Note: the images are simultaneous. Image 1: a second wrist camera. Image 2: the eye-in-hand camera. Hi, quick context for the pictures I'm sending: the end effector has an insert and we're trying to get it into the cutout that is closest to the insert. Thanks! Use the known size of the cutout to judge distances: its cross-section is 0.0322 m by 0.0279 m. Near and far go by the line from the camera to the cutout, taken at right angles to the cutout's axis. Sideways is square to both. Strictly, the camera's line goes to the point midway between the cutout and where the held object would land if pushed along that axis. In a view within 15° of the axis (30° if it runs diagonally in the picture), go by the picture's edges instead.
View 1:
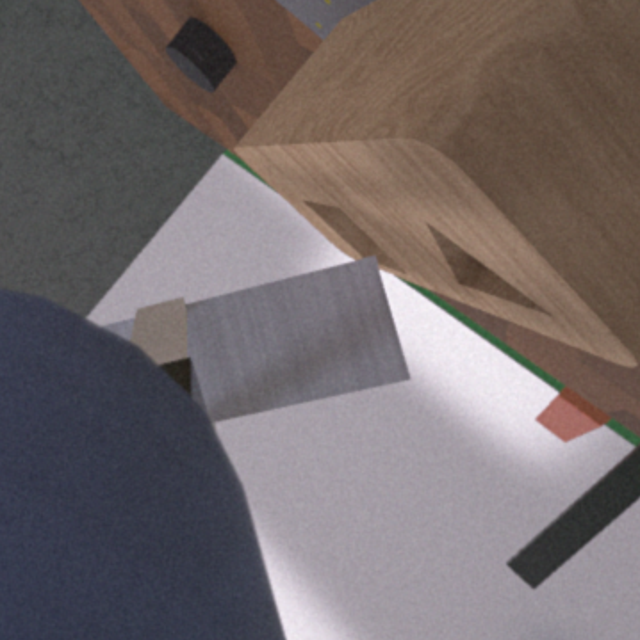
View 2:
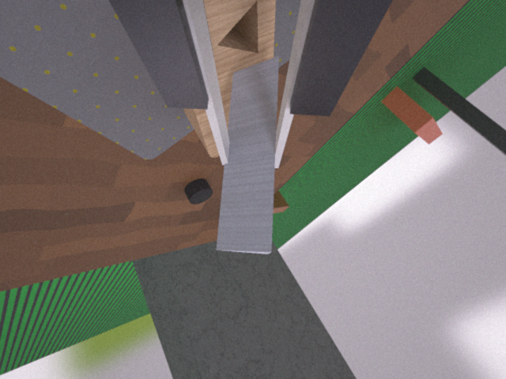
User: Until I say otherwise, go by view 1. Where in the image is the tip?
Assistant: (385, 321)

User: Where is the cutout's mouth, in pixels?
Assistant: (476, 273)

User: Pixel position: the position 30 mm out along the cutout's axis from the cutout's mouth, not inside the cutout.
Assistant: (381, 370)

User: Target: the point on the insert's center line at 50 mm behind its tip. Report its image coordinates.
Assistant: (197, 365)

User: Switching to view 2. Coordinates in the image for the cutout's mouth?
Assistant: (244, 34)

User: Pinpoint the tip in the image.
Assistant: (262, 74)

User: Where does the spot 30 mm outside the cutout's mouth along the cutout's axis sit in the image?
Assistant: (270, 63)

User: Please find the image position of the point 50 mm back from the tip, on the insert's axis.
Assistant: (257, 146)

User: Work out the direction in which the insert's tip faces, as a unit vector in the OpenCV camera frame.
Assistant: [0.06, -0.96, 0.27]

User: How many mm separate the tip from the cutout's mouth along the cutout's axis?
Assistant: 19 mm

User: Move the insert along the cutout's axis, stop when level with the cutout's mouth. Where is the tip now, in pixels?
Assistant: (247, 56)

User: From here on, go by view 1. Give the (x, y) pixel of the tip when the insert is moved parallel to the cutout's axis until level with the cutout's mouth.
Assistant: (440, 263)

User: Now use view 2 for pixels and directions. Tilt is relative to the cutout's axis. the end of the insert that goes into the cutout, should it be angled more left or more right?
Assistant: left

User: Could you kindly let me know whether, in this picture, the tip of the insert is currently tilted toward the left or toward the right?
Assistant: The tip is tilted toward the right.

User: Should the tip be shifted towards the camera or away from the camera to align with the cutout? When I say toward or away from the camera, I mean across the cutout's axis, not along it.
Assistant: towards
